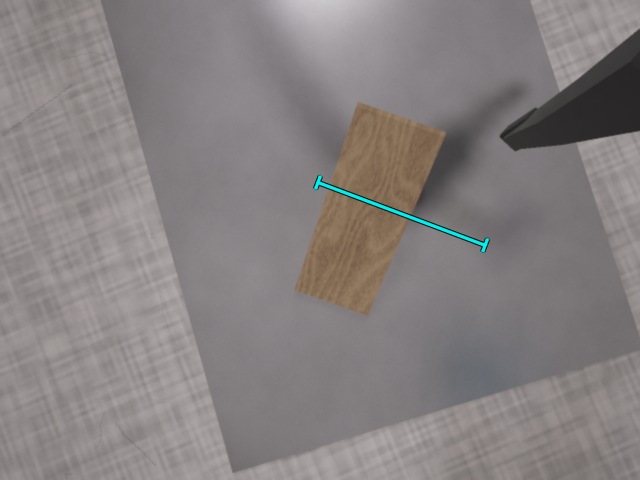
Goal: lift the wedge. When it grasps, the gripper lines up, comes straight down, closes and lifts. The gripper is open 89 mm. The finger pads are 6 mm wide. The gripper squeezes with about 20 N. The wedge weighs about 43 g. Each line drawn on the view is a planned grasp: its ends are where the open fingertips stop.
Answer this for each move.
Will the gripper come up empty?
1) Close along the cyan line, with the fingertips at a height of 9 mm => No.
